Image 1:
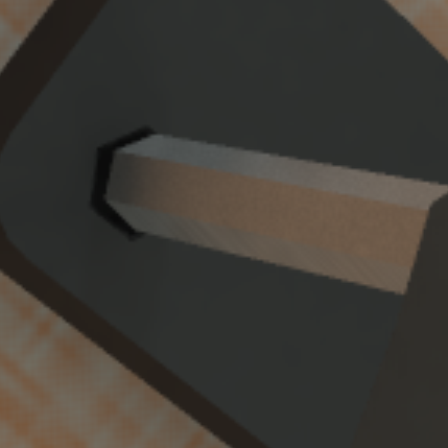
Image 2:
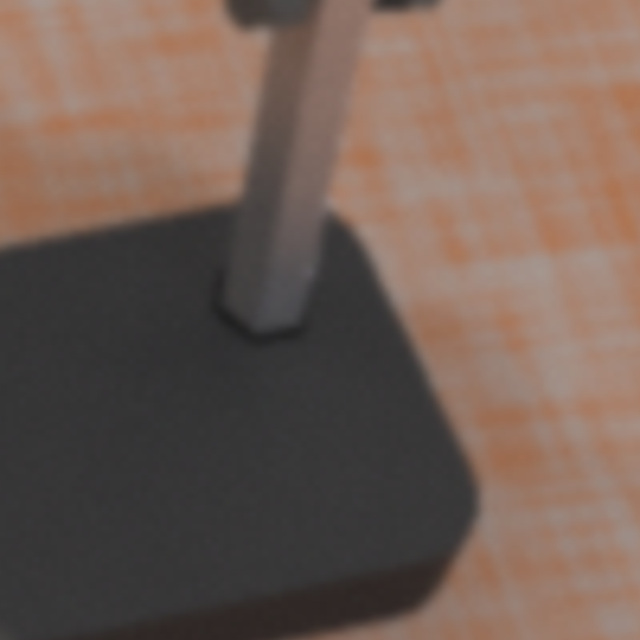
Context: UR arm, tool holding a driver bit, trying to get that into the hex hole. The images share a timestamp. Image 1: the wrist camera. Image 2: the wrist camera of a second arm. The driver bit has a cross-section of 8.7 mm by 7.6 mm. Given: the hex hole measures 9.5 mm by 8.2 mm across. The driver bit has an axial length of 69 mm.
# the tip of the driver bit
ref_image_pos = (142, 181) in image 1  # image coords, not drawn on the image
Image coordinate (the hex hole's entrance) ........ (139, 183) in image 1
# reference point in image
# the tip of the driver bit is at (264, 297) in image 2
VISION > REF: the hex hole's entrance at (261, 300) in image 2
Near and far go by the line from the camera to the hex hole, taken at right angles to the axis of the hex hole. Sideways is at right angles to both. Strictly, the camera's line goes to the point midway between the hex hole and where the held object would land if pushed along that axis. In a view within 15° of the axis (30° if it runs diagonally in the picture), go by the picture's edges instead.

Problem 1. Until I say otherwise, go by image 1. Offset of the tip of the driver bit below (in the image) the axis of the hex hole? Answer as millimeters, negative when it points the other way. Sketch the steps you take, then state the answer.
Leading end at (142, 181), hex hole at (139, 183)
Gap along the axis ≈ 0.6 mm
Pushed straight in, it lands at (139, 181)
Its miss has a component of 2.2 px toward the top of the picture
Scale that way ≈ 11.18 px/mm
Offset = 2.2 / 11.18 = 0.2 mm
Answer: -0.2
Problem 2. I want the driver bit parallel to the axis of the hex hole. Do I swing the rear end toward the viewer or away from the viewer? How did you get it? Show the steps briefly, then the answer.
If it were straight, the driver bit would be seen about 27° from end-on
It's seen about 33° from end-on
Its rear end leans 33 - 27 = 6° away from the viewer, so its leading end points toward the viewer
Answer: Toward
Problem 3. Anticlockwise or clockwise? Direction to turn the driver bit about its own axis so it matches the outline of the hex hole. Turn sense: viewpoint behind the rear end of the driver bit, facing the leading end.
Anticlockwise
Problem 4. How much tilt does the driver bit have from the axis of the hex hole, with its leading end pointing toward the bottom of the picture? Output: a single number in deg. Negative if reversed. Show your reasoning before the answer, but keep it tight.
Leading end at (142, 181)
30 mm back along its center line: (350, 224)
If it were straight, that would be at (320, 197)
The difference has a component of 24.8 px toward the bottom of the picture
At about 12.76 px/mm, that's 24.8 / 12.76 = 1.9 mm
Its rear end leans asin(1.9 / 30) = 4° that way, so its leading end points toward the top of the picture
Answer: -4
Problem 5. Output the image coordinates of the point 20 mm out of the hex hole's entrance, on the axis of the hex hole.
(251, 193)
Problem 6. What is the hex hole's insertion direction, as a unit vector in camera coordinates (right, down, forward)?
[-0.61, -0.02, 0.79]
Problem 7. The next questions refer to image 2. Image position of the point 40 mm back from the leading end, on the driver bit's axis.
(313, 60)
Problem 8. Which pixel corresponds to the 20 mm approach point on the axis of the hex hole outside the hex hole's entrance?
(309, 182)
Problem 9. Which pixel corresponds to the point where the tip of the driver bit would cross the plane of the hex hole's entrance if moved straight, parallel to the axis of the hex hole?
(263, 301)
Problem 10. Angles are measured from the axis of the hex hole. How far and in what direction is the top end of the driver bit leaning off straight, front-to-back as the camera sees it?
5° toward the camera
